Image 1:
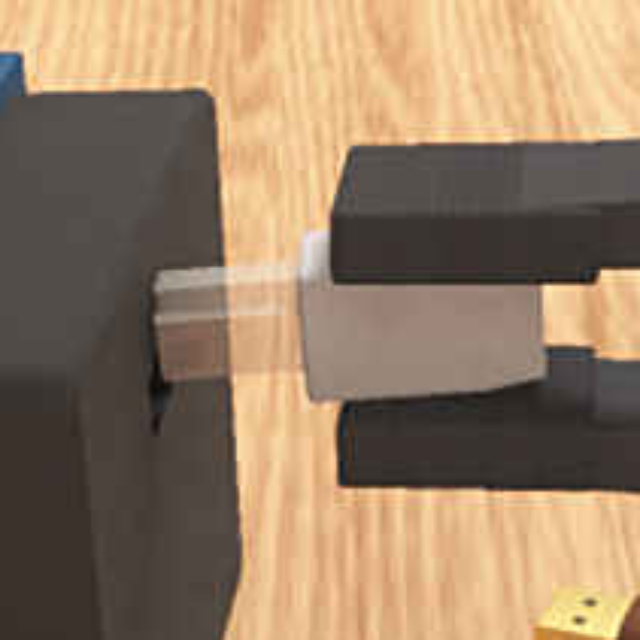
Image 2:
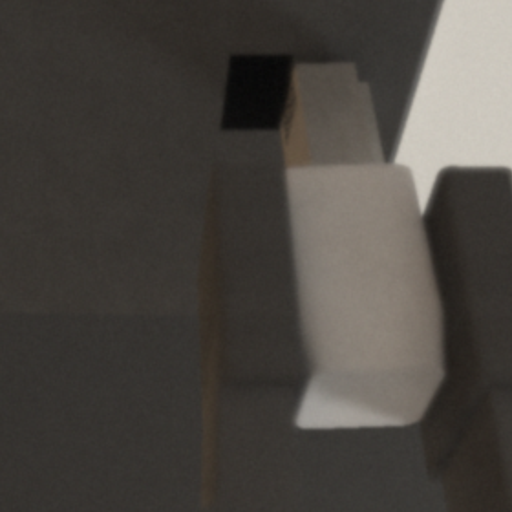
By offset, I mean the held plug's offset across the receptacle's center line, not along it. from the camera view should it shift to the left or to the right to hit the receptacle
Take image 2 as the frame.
to the left

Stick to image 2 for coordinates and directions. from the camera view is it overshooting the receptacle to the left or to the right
to the right

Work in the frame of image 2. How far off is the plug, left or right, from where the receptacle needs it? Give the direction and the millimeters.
6.8 mm right

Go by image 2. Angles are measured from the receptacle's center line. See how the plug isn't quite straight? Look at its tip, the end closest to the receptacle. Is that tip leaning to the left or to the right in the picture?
Left

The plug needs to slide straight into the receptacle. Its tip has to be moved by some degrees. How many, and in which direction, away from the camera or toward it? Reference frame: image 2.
4.8 degrees, away from the camera.

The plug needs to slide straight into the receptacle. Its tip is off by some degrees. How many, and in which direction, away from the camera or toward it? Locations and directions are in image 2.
4.8 degrees, toward the camera.

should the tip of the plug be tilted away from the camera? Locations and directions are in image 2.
yes
